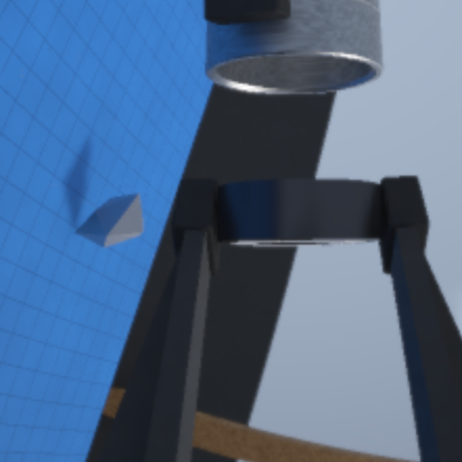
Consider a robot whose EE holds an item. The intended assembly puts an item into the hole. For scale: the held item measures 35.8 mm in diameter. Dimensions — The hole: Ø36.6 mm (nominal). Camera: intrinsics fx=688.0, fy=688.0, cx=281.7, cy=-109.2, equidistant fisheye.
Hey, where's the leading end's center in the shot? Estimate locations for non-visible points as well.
(299, 188)
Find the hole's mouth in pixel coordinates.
(294, 76)
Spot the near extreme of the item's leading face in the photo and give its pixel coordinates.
(299, 178)
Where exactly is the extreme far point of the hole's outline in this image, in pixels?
(294, 92)
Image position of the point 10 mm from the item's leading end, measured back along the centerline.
(299, 232)
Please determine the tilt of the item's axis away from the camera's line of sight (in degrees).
83 degrees
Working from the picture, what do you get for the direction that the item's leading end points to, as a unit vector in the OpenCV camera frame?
[0.00, -0.85, 0.52]
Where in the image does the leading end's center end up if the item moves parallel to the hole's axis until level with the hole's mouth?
(297, 73)
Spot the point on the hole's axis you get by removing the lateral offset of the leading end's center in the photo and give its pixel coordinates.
(295, 189)
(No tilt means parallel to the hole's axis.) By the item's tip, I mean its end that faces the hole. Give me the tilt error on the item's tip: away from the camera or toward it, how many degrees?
Away from the camera, 3°
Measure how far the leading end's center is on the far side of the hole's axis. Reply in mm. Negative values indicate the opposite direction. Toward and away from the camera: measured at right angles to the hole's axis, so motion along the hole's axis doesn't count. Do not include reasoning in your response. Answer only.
-2.5
